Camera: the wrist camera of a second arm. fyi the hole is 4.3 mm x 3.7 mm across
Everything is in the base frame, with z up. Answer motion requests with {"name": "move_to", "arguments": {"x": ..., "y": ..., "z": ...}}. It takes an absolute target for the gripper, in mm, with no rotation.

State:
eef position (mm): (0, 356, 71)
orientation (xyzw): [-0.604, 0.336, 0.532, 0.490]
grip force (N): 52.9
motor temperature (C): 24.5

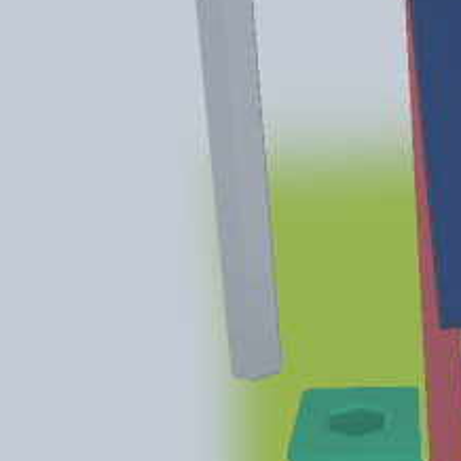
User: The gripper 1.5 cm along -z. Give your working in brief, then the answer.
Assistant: Now at (0, 356, 71)
Move by (0, 0, -15)
x: 0 + 0 = 0
y: 356 + 0 = 356
z: 71 - 15 = 56
Final answer: {"name": "move_to", "arguments": {"x": 0, "y": 356, "z": 56}}
